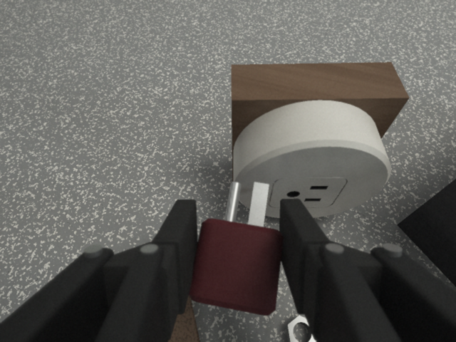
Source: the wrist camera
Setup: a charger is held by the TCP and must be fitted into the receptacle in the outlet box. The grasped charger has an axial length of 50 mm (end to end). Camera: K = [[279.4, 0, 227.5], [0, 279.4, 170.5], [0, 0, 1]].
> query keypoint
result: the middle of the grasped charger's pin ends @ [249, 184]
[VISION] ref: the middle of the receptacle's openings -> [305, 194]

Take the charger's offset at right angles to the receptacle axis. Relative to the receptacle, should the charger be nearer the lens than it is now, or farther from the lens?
Farther
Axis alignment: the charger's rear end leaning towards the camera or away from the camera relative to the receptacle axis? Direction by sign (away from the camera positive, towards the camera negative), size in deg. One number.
13
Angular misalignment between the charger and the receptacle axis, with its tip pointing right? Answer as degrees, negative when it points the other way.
13
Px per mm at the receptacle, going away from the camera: 0.9
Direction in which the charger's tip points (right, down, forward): [0.17, -0.94, 0.30]
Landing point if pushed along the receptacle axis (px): [249, 179]
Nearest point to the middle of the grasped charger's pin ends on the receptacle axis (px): [306, 199]
